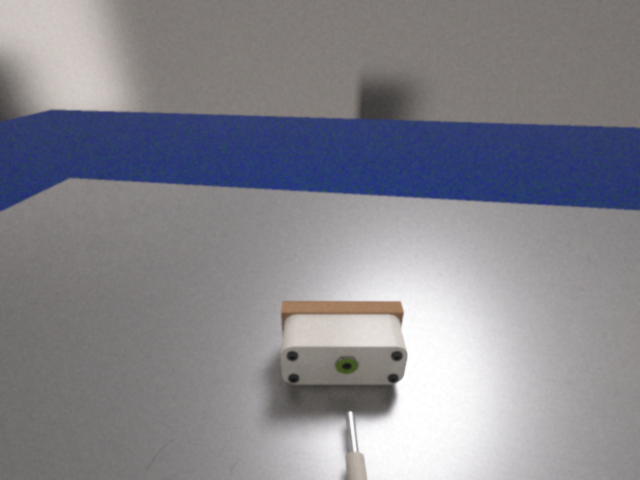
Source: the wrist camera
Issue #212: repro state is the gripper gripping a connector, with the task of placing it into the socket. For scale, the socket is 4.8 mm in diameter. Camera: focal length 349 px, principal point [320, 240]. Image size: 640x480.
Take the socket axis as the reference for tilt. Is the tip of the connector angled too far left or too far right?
Too far left
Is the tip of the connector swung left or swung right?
It's swung left.
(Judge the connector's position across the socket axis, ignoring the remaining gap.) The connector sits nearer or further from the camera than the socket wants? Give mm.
Further, 11.4 mm.
